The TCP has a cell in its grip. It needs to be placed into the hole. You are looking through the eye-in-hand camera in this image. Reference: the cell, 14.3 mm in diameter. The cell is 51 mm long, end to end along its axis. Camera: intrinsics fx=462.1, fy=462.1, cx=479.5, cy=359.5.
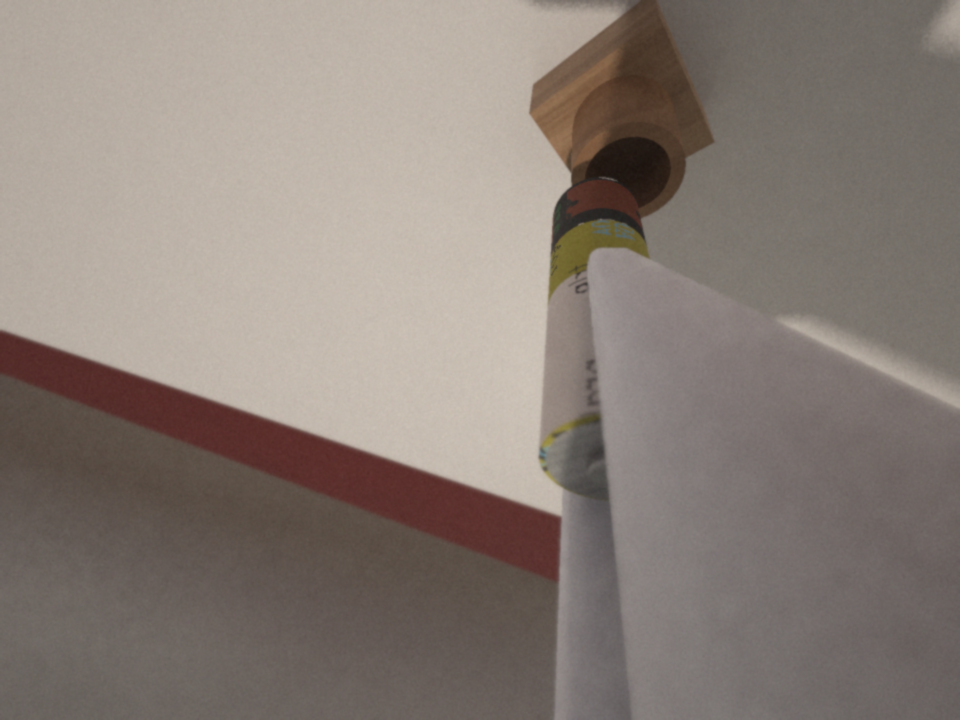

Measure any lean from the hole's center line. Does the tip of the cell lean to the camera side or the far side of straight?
It leans to the far side, by 9.8°.
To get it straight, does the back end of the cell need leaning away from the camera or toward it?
Away from the camera
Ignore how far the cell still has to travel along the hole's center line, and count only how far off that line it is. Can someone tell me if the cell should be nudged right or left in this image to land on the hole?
It should be nudged right.
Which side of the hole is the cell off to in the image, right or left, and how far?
Left, 5.8 mm
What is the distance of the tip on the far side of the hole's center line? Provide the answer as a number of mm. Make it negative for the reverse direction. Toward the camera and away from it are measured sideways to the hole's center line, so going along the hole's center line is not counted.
0.2
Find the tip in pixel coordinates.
(594, 217)
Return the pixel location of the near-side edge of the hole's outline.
(625, 137)
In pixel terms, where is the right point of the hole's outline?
(670, 169)
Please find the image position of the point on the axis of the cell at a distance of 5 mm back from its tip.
(595, 231)
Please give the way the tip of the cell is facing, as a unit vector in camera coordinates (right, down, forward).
[0.14, -0.69, 0.71]
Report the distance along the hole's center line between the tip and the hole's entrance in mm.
10.1 mm
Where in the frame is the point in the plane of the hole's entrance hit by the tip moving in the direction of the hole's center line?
(593, 183)
